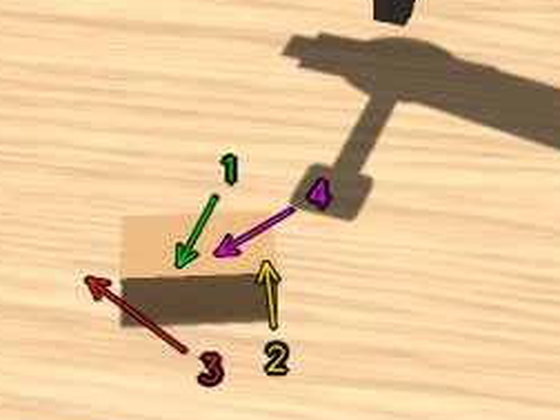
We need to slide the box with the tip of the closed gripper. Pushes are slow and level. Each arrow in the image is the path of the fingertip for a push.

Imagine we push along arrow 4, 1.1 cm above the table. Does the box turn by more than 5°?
Yes.
